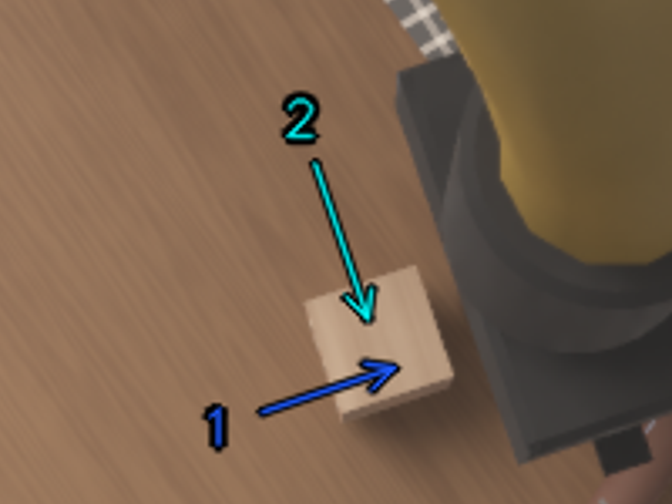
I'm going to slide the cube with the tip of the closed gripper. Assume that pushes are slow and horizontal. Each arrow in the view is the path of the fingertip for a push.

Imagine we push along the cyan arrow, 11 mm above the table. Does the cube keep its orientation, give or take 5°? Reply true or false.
true
